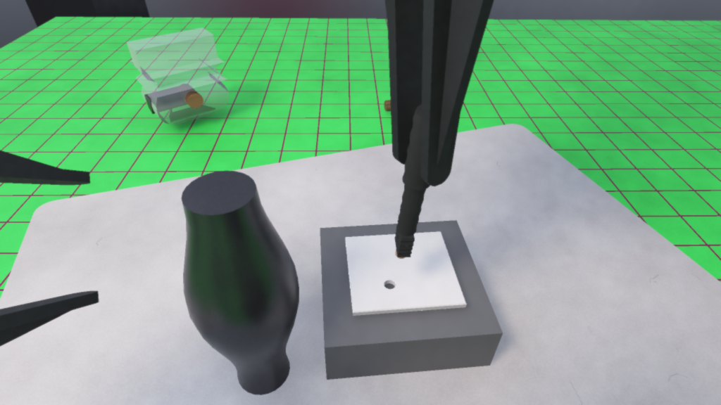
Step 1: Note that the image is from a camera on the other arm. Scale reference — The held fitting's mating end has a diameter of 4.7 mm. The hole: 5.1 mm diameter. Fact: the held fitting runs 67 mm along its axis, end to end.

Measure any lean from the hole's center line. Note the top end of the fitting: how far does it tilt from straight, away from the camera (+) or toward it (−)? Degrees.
-5.2°
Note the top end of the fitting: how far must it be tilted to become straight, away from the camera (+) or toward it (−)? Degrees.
5.2°
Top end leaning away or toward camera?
toward
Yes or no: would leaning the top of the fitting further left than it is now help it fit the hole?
yes
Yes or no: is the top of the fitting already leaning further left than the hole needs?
no
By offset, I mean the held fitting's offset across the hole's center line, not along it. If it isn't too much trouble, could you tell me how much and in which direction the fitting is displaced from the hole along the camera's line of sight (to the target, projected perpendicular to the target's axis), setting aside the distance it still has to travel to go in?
2.6 mm toward the camera
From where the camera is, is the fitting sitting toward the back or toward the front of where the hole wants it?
front
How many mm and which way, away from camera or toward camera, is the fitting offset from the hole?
2.6 mm toward the camera.
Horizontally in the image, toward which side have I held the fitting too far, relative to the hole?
The right.
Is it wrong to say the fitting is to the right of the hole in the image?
No
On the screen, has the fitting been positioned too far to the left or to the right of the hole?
It has been positioned too far to the right.
